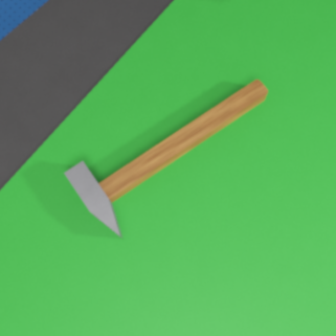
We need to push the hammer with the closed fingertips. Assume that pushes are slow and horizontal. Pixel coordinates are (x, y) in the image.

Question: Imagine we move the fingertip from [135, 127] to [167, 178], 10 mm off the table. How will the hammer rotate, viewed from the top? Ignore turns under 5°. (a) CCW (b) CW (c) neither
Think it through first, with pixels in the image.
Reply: In the image, it goes mostly down.
The center of mass is at [106, 188].
The push's line passes right of the center of mass.
Pushing down, right of the center of mass, turns it clockwise.
Answer: b
